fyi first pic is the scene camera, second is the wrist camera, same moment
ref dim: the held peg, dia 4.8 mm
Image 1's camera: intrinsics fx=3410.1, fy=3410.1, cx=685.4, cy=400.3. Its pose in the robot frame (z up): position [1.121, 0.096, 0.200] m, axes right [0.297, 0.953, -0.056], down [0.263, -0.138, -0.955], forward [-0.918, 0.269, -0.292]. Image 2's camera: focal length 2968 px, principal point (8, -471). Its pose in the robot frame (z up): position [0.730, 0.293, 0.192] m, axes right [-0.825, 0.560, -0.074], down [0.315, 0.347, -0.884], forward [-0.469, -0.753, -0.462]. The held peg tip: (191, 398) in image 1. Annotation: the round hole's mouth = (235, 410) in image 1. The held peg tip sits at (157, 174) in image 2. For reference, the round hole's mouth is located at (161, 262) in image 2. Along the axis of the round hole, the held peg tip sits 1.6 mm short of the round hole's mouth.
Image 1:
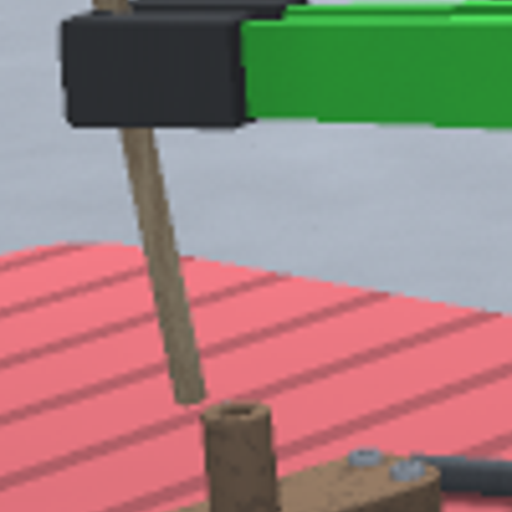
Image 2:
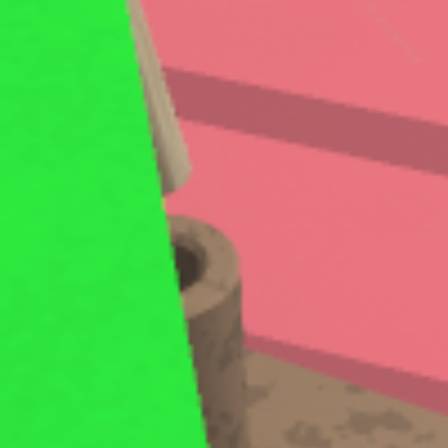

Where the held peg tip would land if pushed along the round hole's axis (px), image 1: (192, 408)
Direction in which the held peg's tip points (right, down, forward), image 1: [0.11, 0.88, 0.46]

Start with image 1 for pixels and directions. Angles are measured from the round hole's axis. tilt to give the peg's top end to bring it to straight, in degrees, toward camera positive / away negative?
-10°

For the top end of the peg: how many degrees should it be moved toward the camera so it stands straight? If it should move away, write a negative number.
-10°
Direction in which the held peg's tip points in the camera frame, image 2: [0.27, 0.85, 0.45]
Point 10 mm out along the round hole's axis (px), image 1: (229, 344)

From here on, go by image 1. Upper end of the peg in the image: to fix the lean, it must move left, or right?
right
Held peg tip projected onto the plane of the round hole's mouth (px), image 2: (158, 192)
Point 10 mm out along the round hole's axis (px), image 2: (154, 143)
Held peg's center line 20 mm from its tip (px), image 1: (166, 276)

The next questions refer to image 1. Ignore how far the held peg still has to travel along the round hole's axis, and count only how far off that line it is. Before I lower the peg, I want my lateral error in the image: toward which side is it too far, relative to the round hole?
The left.

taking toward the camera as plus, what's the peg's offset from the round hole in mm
-3 mm

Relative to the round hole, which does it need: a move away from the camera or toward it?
toward

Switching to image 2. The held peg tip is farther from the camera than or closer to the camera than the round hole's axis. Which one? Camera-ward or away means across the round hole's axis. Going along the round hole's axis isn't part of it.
Farther

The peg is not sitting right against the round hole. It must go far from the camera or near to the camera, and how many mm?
Near to the camera, by 7 mm.
